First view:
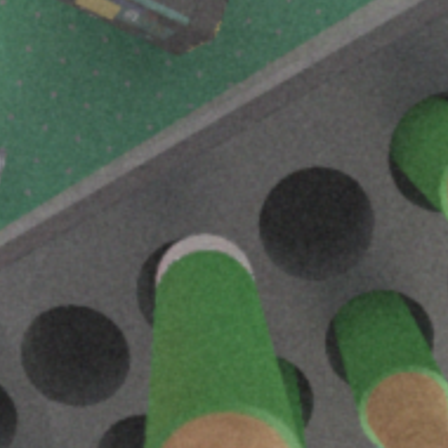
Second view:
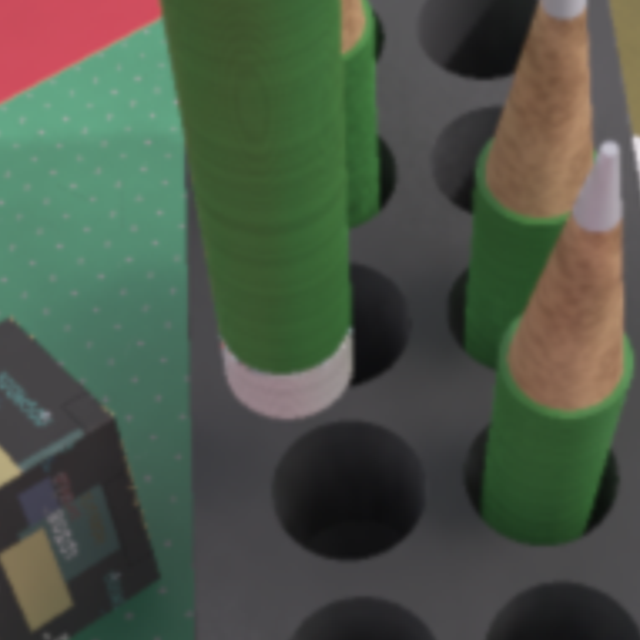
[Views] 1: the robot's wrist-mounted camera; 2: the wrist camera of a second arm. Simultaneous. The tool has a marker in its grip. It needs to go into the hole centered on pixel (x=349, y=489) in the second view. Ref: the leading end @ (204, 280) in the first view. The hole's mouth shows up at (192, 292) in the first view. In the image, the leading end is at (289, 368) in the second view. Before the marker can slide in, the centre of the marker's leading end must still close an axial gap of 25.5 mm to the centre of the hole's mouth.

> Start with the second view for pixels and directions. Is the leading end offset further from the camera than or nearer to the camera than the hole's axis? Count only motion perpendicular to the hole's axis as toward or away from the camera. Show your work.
The second view: leading end at (289, 368), hole at (349, 489)
The first view: leading end at (204, 280), hole at (192, 292)
Let g be the gap along the axis, d the offset away from the second view's camera, and s the offset to the right in the second view
s ≈ -6.9 mm
In the second view it looks 19.0 mm out along the axis: 0.43 g + 0.9 d + 0.03 s = 19.0
In the first view it looks -2.8 mm out along the axis: 0.31 g - 0.65 d + 0.69 s = -2.8
Solving: g = 25.5 mm, d = 9.2 mm
Answer: Further
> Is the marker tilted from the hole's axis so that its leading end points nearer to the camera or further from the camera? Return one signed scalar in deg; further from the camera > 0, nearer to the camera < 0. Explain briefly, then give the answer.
If it were straight, the marker would be seen about 31° from end-on
It's seen about 34° from end-on
Its tail end leans 34 - 31 = 3° further from the camera, so its leading end points nearer to the camera
Answer: -3
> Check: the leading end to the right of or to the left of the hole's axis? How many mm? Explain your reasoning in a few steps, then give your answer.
Leading end at (289, 368), hole at (349, 489)
Gap along the axis ≈ 25.5 mm
Pushed straight in, it lands at (302, 445)
Its miss has a component of 41.1 px to the left
Scale that way ≈ 5.97 px/mm
Offset = 41.1 / 5.97 = 6.9 mm
Answer: 6.9 mm left
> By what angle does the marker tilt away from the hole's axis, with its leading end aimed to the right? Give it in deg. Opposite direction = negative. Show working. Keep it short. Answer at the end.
Leading end at (289, 368)
50 mm back along its center line: (263, 126)
If it were straight, that would be at (252, 147)
The difference has a component of 13.6 px to the right
At about 8.61 px/mm, that's 13.6 / 8.61 = 1.6 mm
Its tail end leans asin(1.6 / 50) = 2° that way, so its leading end points to the left
Answer: -2
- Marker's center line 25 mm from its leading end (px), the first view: (209, 322)
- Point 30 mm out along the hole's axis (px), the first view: (185, 339)
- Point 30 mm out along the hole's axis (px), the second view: (340, 401)
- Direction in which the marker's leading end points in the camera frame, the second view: [-0.01, 0.42, 0.91]
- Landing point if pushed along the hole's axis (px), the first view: (209, 247)
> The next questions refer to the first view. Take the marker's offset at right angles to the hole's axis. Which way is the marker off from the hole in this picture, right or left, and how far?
Right, 2.2 mm
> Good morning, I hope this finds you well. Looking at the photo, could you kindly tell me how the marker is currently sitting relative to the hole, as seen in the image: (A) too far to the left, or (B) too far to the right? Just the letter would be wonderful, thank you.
B
